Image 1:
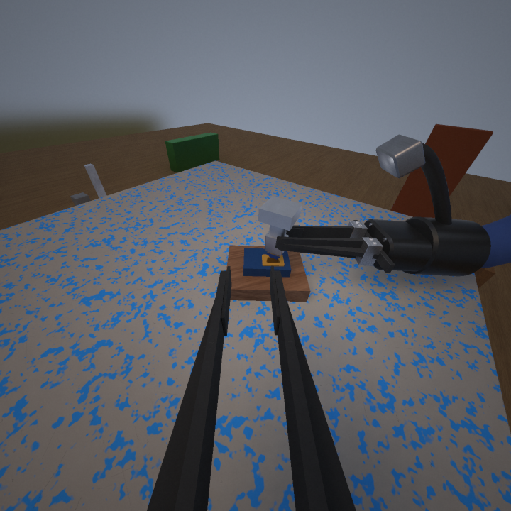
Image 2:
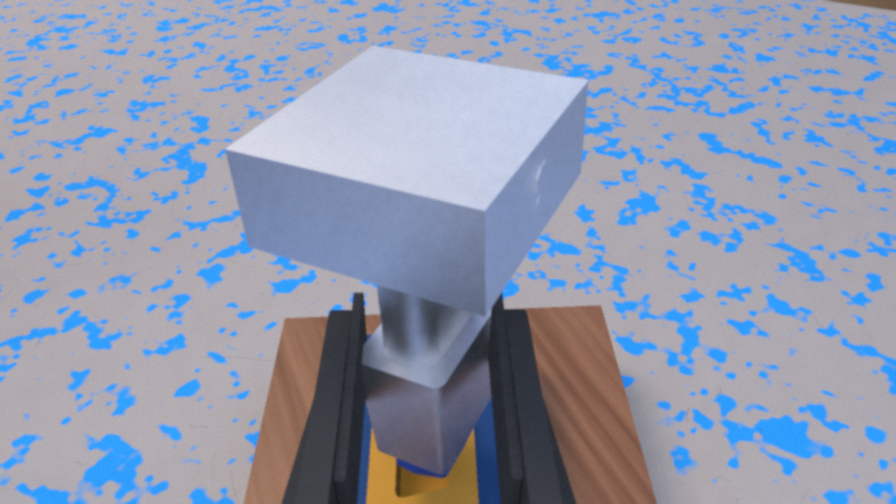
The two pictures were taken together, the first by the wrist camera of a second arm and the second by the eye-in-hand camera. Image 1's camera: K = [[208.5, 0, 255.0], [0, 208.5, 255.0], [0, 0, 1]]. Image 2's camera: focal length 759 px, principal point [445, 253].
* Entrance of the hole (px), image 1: [272, 259]
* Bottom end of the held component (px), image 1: [273, 256]
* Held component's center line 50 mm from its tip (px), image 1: [278, 223]
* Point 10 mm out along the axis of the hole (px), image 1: [273, 254]
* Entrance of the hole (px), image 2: [422, 458]
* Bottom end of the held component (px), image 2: [439, 455]
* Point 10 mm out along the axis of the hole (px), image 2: [419, 424]
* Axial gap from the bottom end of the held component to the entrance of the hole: 2.5 mm
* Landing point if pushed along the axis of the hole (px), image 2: [440, 463]
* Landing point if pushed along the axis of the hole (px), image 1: [273, 258]
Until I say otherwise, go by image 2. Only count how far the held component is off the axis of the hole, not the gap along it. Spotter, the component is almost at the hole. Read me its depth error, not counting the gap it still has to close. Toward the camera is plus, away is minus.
+1.5 mm
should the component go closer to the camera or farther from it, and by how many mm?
farther from the camera, 1.5 mm
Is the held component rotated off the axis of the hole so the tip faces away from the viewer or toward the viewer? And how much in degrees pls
0°
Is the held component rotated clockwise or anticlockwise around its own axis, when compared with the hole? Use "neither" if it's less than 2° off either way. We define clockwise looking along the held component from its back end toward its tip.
Clockwise
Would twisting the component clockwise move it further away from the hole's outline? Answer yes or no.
Yes
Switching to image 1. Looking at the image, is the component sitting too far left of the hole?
No
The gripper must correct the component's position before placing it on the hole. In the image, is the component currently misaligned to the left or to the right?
To the right
